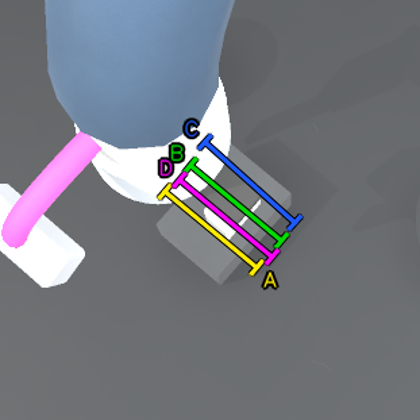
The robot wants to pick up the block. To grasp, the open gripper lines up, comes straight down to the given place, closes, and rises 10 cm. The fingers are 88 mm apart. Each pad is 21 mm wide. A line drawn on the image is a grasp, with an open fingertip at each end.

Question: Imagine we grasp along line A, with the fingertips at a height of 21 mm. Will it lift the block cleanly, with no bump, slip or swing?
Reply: Yes.
